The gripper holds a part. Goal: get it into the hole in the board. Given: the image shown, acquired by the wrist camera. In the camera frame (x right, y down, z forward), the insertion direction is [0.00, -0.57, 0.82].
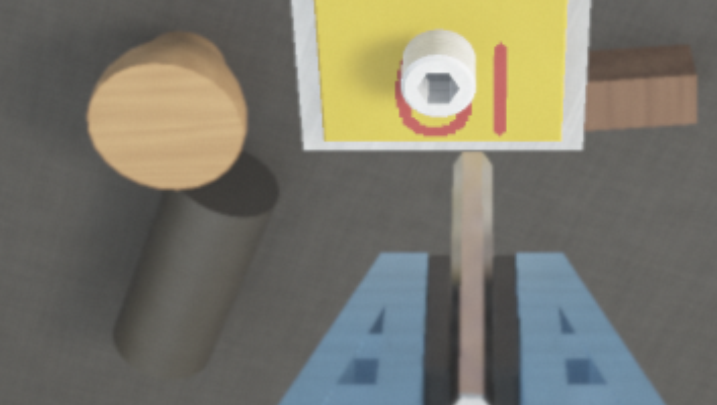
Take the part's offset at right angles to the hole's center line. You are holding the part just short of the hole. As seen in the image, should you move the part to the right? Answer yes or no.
No
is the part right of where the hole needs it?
yes
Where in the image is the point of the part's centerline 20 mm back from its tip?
[472, 304]
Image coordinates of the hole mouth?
[438, 88]
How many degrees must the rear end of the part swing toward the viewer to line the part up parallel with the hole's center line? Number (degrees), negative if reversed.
0
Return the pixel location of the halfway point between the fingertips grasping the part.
[471, 278]
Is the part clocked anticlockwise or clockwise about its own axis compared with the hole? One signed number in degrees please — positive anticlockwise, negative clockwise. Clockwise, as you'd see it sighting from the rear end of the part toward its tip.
0
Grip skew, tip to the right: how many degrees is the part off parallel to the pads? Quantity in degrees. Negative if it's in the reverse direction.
0
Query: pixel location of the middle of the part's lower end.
[472, 163]
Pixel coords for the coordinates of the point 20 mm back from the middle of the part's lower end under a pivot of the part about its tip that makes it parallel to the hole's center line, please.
[472, 303]
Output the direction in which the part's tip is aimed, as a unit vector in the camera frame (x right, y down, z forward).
[0.00, -0.57, 0.82]
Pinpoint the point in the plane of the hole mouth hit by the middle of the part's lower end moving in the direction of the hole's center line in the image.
[472, 86]
